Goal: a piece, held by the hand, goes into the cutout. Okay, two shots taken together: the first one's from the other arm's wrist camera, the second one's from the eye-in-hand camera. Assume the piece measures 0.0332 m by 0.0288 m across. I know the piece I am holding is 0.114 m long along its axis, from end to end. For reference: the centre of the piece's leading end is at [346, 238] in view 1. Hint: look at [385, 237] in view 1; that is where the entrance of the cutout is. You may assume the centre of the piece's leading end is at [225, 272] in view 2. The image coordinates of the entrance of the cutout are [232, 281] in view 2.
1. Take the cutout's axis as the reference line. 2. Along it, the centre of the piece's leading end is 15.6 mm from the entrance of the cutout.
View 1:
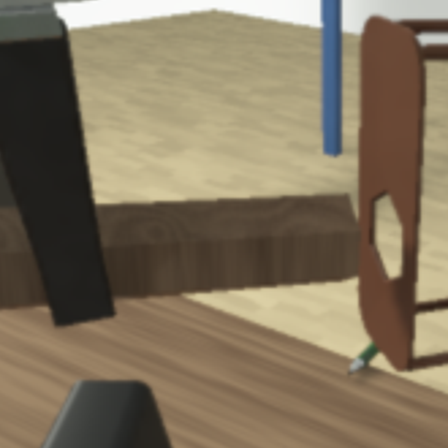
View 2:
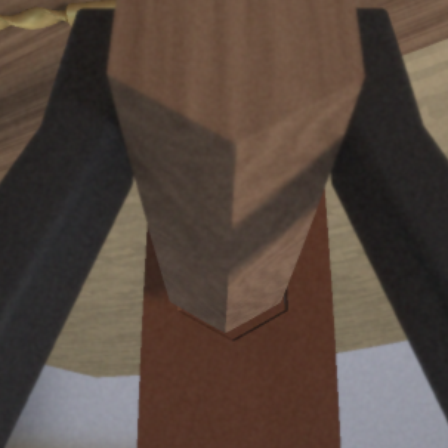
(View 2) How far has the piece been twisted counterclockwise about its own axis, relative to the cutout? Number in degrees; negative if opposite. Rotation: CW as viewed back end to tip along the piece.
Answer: 0
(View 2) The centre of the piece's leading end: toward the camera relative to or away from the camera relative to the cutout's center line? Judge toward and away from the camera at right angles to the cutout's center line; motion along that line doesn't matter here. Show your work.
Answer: View 2: tip at [225, 272], cutout at [232, 281]
View 1: tip at [346, 238], cutout at [385, 237]
Let g be the gap along the axis, d the offset away from view 2's camera, and s the offset to the right in view 2
s ≈ -2.0 mm
In view 2 it looks 2.5 mm out along the axis: 0.29 g + 0.96 d + 0.02 s = 2.5
In view 1 it looks 13.7 mm out along the axis: 0.94 g + 0.14 d + 0.32 s = 13.7
Solving: g = 15.6 mm, d = -2.1 mm
Answer: toward
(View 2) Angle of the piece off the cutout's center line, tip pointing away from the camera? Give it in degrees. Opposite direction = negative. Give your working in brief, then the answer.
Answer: If it were straight, the piece would be seen about 17° from end-on
It's seen about 15° from end-on
Its back end leans 17 - 15 = 2° toward the camera, so its tip points away from the camera
Answer: 2
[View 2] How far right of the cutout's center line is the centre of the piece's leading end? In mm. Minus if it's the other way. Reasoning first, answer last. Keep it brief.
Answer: Tip at [225, 272], cutout at [232, 281]
Gap along the axis ≈ 15.6 mm
Pushed straight in, it lands at [225, 288]
Its miss has a component of 6.9 px left
Scale that way ≈ 3.51 px/mm
Offset = 6.9 / 3.51 = 2.0 mm
Answer: -2.0
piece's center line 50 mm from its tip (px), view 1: [202, 247]
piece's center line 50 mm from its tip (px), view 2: [228, 208]
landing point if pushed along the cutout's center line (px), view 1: [387, 233]
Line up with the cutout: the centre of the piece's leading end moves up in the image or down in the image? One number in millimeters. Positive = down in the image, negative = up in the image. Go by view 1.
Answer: 1.1
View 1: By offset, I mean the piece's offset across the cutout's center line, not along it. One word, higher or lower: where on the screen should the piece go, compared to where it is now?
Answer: lower
